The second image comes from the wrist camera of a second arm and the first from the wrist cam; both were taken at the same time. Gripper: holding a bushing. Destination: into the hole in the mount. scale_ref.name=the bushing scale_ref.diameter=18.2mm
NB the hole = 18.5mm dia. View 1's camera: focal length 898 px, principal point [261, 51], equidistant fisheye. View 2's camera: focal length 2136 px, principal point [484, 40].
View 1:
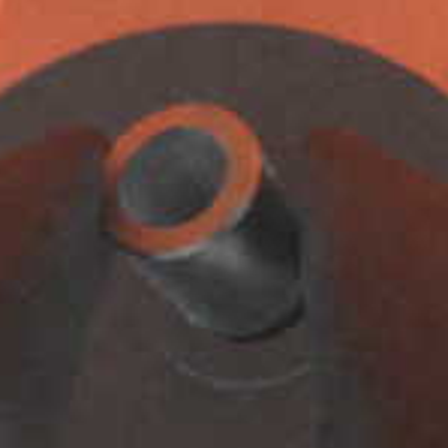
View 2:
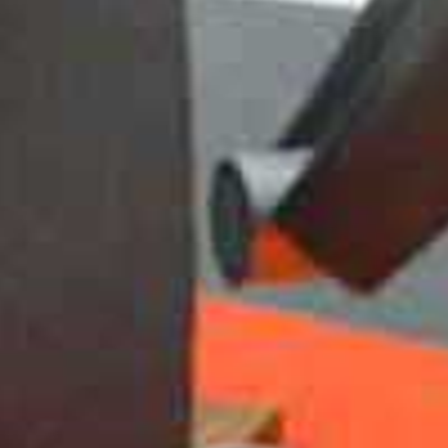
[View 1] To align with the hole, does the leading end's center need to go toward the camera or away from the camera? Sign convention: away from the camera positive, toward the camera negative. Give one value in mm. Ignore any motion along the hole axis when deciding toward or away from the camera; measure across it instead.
2.1
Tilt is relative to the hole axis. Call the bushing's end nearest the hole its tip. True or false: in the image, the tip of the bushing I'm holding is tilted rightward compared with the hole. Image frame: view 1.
True
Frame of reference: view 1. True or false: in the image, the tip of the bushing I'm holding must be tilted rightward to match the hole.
False
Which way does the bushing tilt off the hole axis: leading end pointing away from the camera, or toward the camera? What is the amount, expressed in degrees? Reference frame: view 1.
3° toward
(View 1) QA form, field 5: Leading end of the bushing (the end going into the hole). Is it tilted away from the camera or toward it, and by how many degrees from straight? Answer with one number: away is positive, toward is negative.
-3°
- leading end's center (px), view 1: [241, 266]
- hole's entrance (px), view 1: [247, 276]
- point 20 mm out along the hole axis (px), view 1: [230, 202]
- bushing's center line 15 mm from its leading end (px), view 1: [197, 209]
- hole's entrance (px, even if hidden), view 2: [173, 239]
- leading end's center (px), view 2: [231, 222]
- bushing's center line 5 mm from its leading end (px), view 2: [265, 219]
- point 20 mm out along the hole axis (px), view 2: [317, 234]
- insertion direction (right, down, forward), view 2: [-0.97, 0.01, -0.24]
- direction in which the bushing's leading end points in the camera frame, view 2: [-0.89, 0.05, -0.45]
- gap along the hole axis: 7.9 mm
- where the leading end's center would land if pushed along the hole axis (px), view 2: [173, 224]
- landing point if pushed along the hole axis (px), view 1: [247, 291]
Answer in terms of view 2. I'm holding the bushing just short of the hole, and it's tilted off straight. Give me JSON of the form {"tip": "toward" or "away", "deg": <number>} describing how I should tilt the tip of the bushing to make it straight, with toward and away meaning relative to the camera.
{"tip": "away", "deg": 12}
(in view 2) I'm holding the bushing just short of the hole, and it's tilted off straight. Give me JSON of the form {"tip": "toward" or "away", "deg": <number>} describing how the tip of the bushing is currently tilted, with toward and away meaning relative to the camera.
{"tip": "toward", "deg": 12}
